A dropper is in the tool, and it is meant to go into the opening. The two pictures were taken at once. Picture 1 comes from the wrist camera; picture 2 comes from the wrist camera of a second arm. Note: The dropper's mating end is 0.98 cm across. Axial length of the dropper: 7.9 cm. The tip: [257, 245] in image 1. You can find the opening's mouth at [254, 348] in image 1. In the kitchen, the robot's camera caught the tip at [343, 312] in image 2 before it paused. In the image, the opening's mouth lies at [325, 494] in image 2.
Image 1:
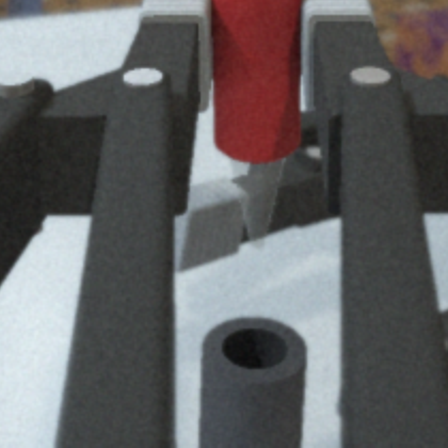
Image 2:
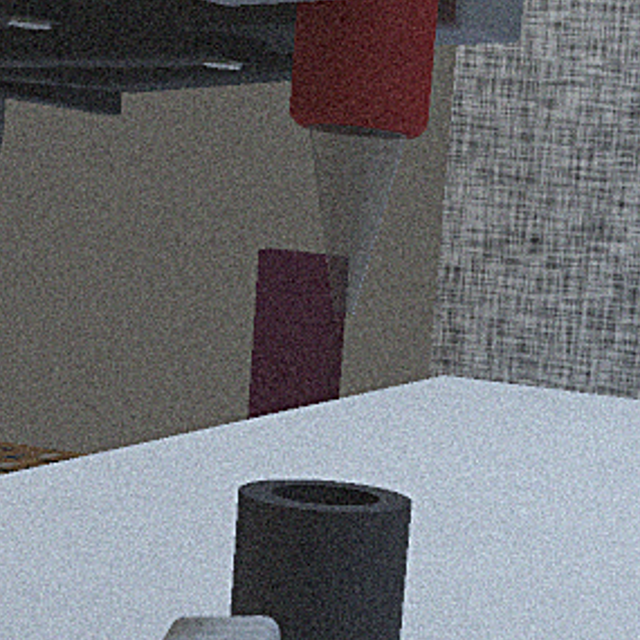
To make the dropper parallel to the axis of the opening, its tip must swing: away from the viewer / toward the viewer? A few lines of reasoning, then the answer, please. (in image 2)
If it were straight, the dropper would be seen about 86° from end-on
It's seen about 89° from end-on
Its back end leans 89 - 86 = 3° away from the viewer, so its tip points toward the viewer
=> away
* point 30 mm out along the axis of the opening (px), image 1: [262, 184]
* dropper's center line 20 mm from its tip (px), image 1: [257, 134]
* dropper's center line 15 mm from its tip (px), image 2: [355, 162]
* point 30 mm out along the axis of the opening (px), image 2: [348, 201]
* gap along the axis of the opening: 18.9 mm
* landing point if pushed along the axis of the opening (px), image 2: [329, 495]
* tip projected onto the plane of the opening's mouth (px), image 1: [252, 347]
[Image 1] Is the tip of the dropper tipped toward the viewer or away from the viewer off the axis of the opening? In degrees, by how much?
away, 3 degrees
